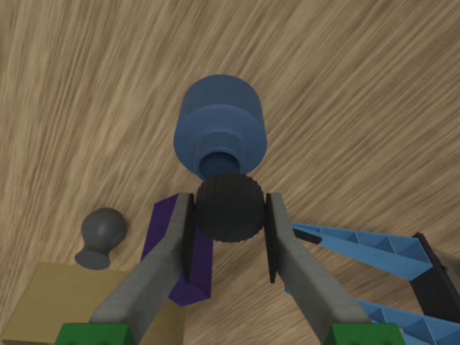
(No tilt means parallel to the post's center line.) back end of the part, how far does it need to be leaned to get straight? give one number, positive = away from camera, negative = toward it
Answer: +5°

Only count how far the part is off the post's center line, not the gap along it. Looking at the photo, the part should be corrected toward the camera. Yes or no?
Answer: Yes

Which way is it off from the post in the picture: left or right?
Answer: Right
